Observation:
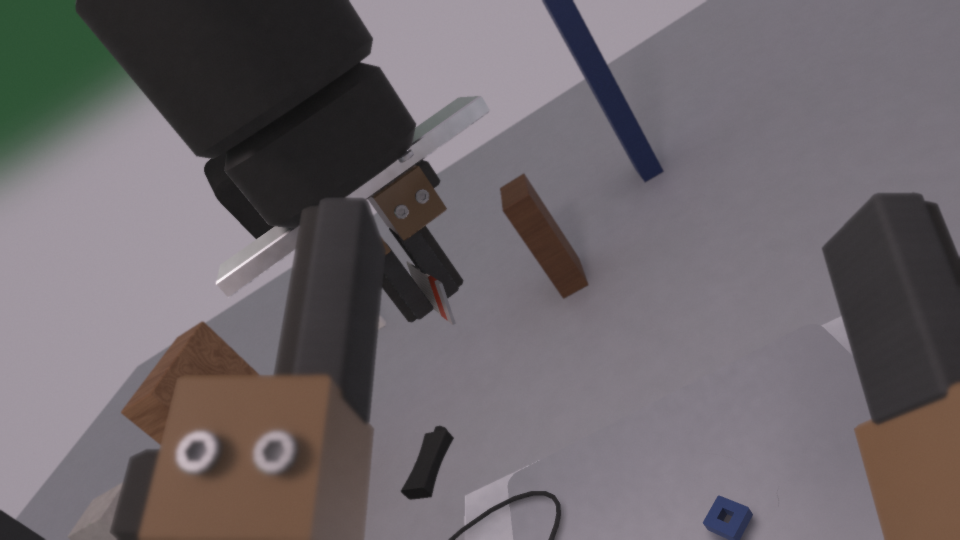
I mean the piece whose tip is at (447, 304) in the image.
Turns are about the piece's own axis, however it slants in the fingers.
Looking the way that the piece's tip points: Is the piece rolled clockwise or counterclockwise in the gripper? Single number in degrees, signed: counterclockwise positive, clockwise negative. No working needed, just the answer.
+15.5
